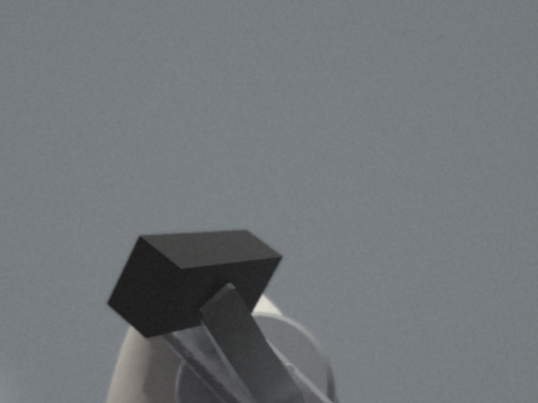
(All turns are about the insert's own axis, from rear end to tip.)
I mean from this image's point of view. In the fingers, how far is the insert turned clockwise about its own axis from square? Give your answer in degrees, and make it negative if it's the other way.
-5
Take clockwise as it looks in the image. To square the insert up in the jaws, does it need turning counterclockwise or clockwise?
clockwise
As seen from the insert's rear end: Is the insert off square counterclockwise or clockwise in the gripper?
clockwise
